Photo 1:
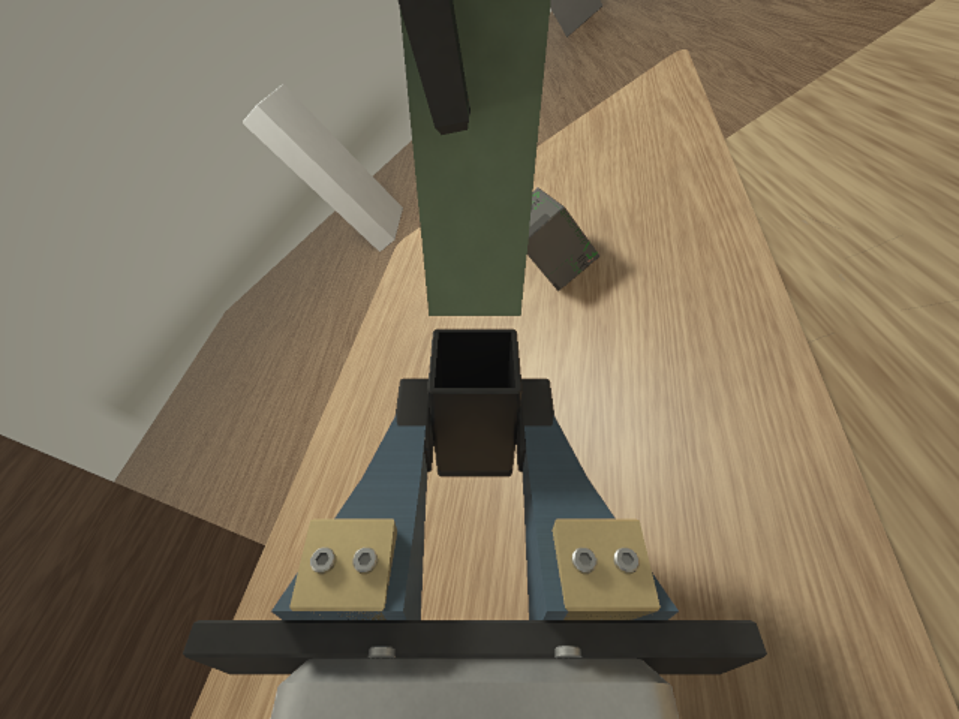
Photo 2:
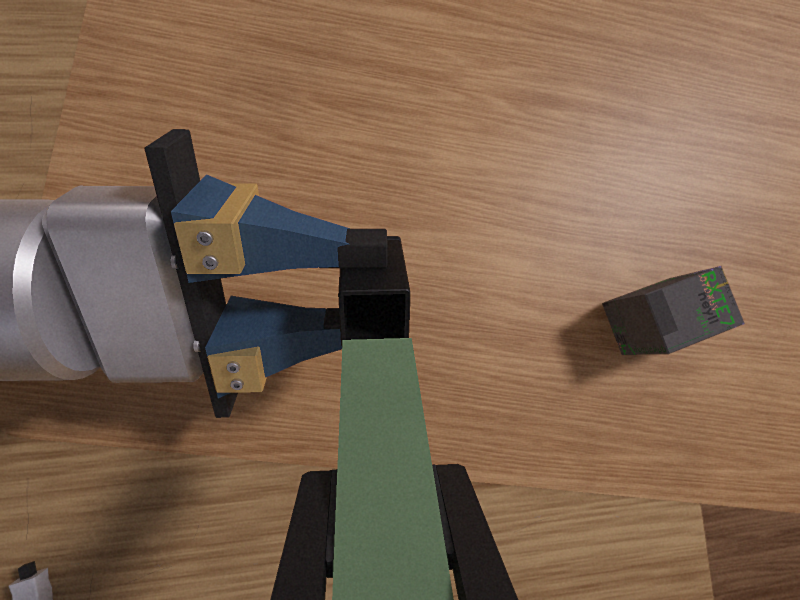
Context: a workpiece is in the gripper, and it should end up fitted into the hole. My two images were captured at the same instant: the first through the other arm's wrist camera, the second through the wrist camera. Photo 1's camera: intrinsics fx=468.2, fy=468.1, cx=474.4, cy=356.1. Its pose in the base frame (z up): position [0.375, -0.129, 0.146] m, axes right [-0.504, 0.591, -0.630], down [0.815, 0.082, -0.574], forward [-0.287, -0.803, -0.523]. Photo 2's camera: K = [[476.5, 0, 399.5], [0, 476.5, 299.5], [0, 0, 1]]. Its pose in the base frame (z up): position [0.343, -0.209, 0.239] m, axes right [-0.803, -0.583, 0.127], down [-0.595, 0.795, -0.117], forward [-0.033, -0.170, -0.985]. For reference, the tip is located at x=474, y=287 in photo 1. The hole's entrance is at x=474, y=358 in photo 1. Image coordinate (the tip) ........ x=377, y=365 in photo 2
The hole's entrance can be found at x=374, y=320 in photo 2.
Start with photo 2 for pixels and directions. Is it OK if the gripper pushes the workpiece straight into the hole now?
Yes. It's lined up and straight, so push it straight in.
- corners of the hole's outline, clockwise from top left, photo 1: x=438, y=331, x=511, y=331, x=515, y=387, x=434, y=387
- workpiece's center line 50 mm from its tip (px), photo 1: x=474, y=13
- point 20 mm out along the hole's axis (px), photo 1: x=474, y=297
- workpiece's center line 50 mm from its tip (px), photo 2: x=386, y=527
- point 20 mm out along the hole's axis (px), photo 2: x=377, y=359
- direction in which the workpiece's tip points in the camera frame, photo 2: [-0.08, -0.54, 0.84]
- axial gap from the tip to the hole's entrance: 22.9 mm
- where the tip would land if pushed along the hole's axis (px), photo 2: x=374, y=320
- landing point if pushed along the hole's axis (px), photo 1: x=474, y=358
